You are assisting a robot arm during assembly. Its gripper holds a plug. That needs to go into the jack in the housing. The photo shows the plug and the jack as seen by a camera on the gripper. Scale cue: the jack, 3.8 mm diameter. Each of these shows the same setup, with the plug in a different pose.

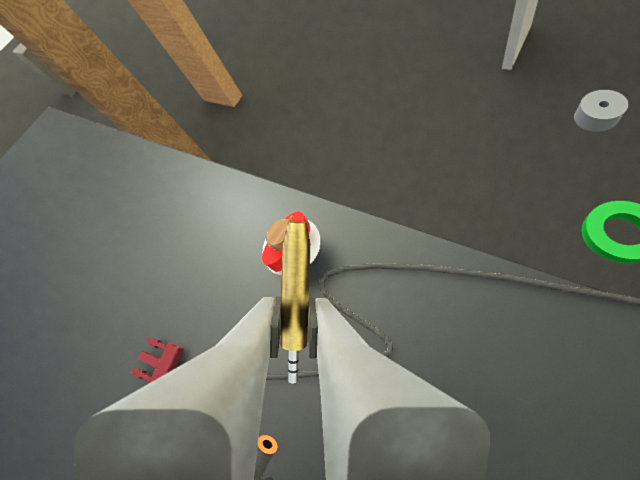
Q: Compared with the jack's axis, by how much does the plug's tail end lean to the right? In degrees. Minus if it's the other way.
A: -21.4

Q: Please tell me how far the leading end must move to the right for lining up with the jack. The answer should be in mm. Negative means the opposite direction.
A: 1

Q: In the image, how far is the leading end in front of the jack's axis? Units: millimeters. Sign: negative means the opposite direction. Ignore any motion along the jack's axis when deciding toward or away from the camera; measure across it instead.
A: 0

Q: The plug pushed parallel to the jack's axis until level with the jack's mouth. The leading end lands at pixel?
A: (264, 442)

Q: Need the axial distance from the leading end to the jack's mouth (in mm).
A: 26 mm

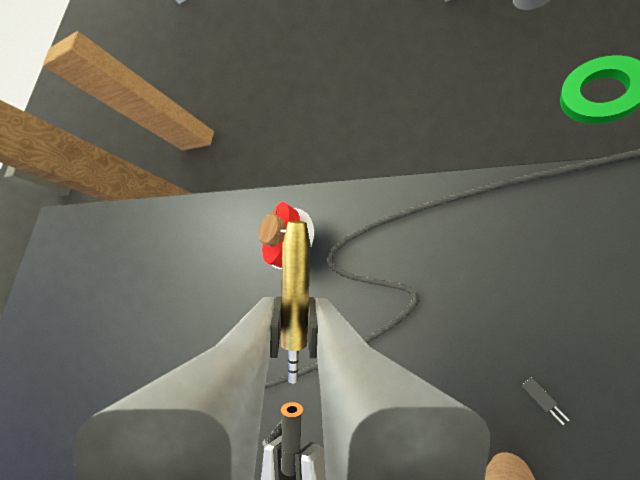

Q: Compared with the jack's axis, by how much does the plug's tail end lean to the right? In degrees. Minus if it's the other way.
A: 0.0

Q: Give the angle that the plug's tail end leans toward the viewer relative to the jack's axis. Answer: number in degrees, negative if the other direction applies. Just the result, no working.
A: 0.0

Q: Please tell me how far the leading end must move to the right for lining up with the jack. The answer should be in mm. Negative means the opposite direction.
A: 0

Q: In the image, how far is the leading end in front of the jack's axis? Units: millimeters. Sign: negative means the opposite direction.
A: 0

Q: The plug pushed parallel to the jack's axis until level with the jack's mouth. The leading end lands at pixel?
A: (292, 409)

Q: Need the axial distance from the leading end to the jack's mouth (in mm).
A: 11 mm

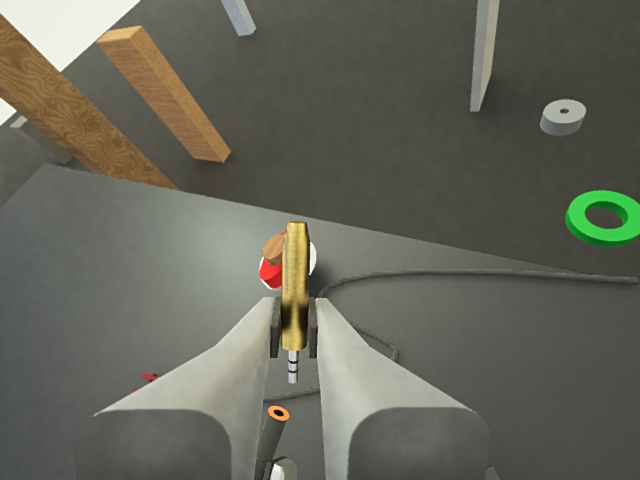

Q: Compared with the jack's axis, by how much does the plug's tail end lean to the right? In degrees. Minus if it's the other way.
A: -16.7

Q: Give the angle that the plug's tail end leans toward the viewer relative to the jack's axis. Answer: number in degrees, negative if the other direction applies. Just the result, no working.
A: 10.7

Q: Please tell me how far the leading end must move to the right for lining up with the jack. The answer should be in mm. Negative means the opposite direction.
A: -1

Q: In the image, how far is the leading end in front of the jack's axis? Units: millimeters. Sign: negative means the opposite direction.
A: -2

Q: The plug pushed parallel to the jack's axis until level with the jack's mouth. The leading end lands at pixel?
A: (281, 411)

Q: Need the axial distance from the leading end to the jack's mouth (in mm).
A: 11 mm

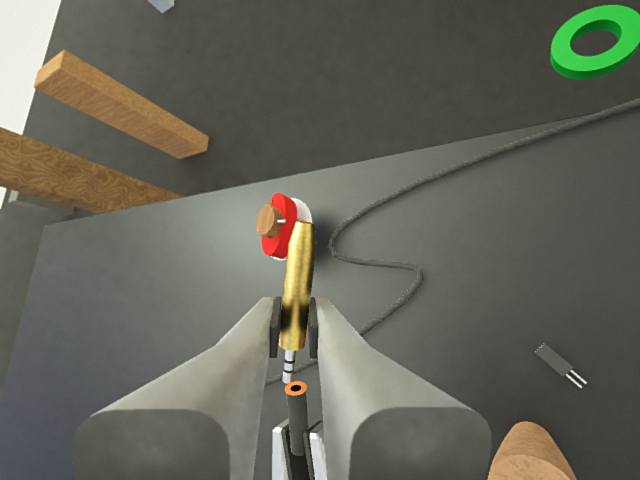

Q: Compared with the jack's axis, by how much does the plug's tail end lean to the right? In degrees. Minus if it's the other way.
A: 10.0

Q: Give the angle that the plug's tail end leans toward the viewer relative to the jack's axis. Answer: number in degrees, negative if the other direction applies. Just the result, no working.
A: -0.1

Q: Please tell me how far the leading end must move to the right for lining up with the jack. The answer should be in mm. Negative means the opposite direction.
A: 3

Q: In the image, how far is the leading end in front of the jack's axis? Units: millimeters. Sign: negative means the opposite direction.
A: -1

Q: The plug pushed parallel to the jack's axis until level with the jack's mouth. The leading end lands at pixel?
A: (287, 387)

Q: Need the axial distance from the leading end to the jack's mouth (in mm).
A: 2 mm

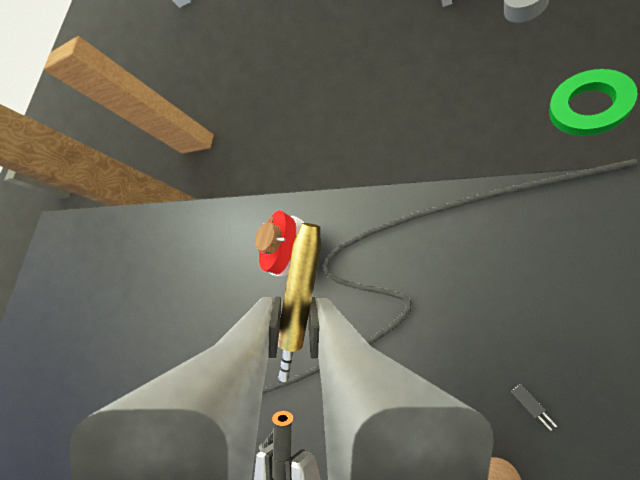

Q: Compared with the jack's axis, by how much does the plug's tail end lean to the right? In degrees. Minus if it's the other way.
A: 7.9

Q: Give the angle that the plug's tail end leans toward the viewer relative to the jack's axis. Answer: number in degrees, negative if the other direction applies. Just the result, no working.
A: 3.1

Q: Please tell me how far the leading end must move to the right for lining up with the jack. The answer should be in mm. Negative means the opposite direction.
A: 0

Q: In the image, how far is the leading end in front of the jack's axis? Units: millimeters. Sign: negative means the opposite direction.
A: 3

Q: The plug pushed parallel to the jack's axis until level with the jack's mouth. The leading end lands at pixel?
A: (282, 424)

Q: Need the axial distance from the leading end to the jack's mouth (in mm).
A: 17 mm

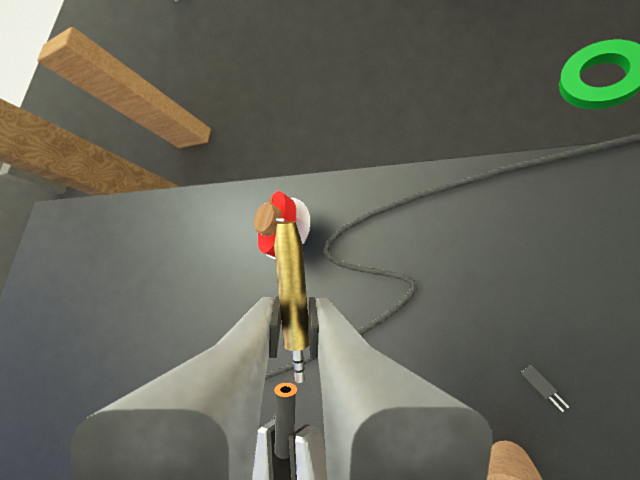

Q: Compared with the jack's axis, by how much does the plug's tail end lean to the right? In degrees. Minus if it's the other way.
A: -6.2

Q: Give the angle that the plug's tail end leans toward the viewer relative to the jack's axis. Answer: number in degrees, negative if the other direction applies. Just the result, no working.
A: 0.4

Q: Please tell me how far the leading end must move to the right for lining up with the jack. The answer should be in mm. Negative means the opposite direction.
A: -5

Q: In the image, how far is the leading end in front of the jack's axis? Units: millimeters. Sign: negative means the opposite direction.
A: -2

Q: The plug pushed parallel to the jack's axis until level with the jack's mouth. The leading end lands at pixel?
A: (300, 385)

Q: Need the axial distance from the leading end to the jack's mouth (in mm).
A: 2 mm

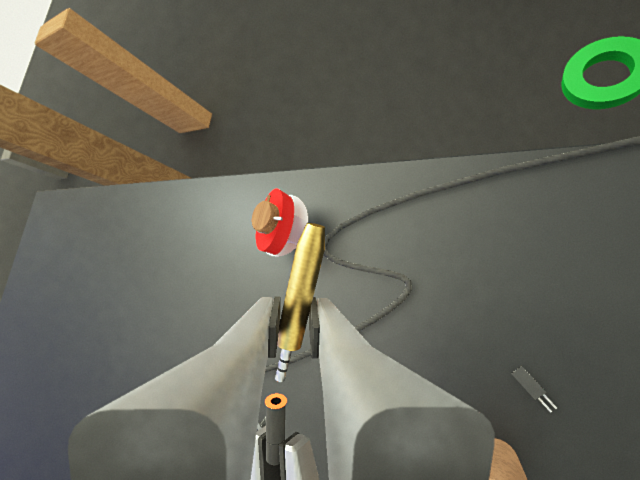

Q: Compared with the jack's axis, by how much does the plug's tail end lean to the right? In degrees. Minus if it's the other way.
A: 10.9

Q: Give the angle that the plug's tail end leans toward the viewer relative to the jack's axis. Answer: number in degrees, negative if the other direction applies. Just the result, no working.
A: -1.1

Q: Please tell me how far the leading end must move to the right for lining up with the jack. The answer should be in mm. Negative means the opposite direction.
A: -1

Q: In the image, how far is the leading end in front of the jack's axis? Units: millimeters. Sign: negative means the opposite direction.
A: 0

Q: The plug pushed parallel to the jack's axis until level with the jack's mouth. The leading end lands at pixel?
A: (279, 401)

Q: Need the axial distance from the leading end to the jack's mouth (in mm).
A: 8 mm

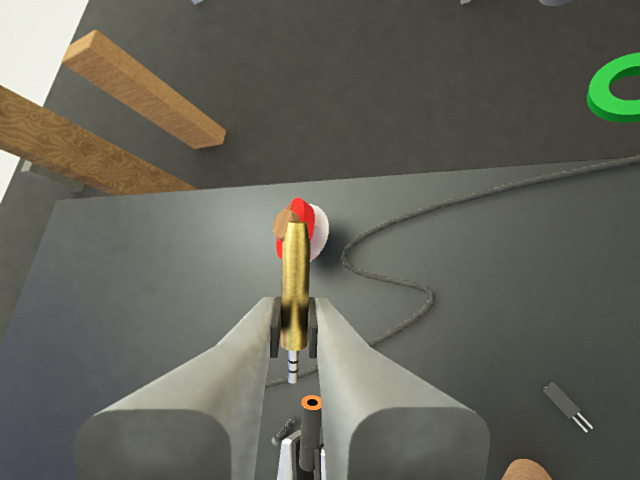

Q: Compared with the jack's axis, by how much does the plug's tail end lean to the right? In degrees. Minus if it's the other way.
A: -1.2

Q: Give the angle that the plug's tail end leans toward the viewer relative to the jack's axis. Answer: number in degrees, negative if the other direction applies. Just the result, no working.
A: 0.2

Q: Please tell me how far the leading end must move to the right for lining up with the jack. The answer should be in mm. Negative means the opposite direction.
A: 7

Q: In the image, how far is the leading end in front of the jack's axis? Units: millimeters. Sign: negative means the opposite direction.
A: -3

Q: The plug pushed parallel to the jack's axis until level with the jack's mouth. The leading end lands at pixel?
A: (292, 396)

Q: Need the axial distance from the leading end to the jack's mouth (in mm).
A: 6 mm
